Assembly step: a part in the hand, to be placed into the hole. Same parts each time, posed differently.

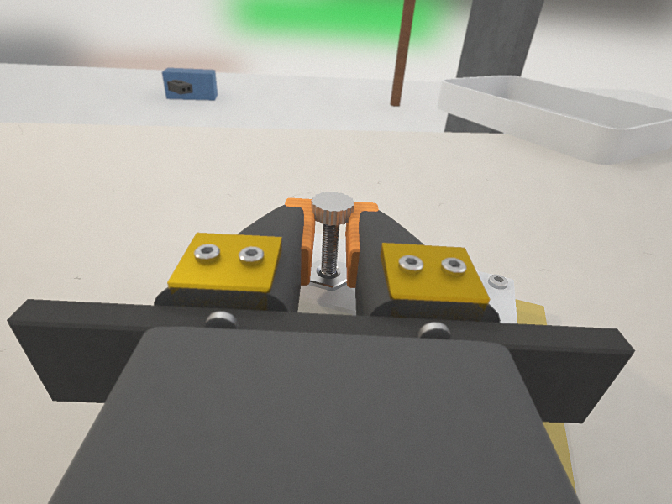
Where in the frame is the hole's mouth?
[328, 271]
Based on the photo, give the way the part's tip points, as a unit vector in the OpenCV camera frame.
[-0.06, 0.83, 0.56]

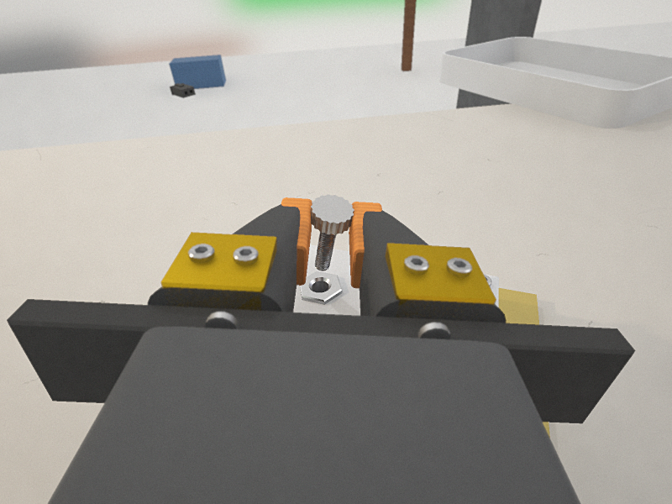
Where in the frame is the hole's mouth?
[320, 284]
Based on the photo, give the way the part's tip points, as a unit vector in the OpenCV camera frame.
[-0.15, 0.68, 0.72]

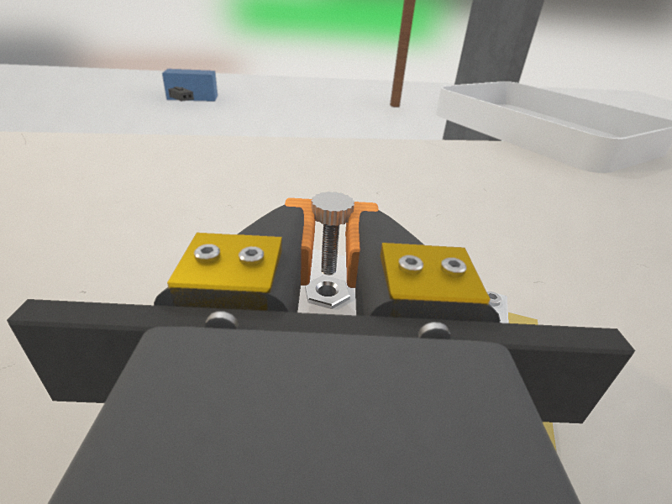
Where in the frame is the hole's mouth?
[327, 288]
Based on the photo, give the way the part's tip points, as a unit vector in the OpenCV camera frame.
[-0.06, 0.83, 0.56]

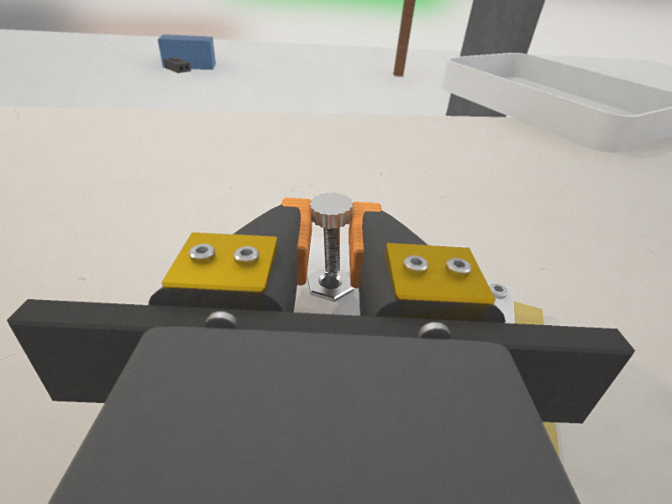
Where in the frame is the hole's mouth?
[330, 280]
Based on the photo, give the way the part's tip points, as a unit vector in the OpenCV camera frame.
[0.01, 0.78, 0.62]

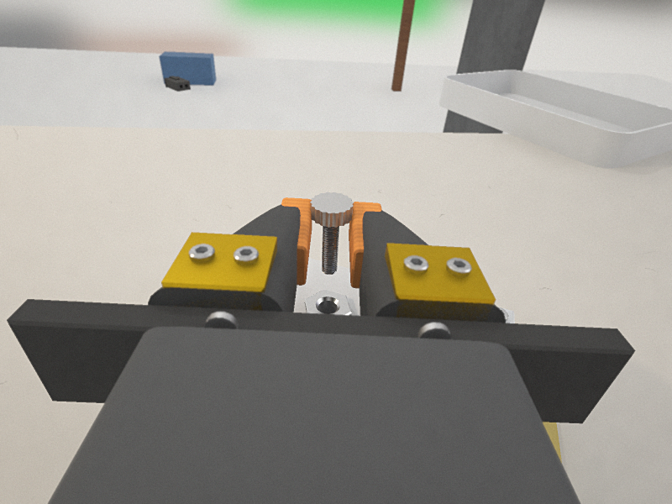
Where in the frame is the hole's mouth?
[328, 305]
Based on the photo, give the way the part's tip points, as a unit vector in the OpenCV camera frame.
[-0.04, 0.80, 0.60]

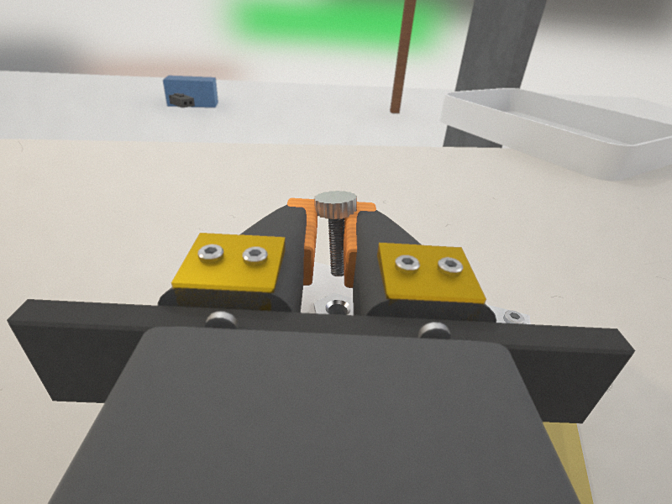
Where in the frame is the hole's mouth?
[338, 308]
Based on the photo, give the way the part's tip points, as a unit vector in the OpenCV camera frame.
[0.04, 0.90, 0.43]

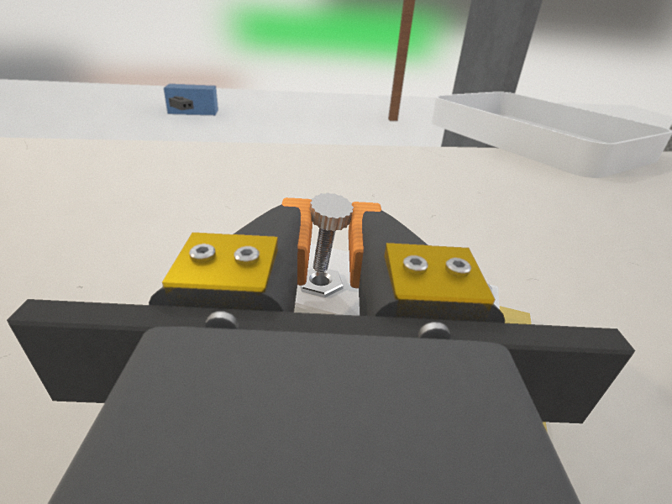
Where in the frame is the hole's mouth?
[320, 278]
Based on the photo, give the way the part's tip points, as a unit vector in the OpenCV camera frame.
[-0.16, 0.74, 0.65]

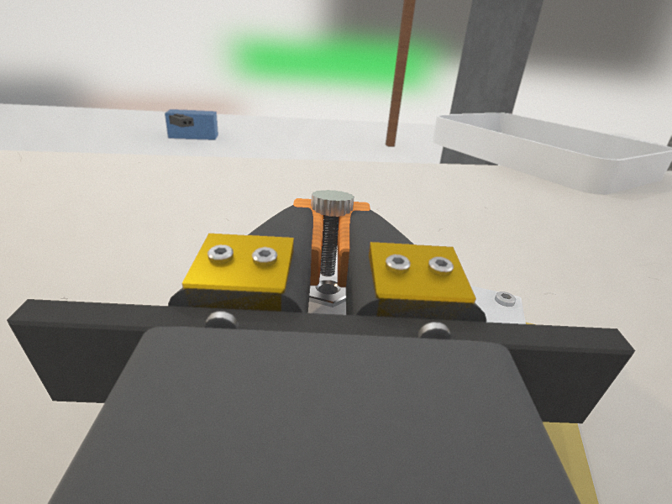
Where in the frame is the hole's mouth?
[328, 286]
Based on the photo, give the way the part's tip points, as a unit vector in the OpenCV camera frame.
[-0.08, 0.92, 0.38]
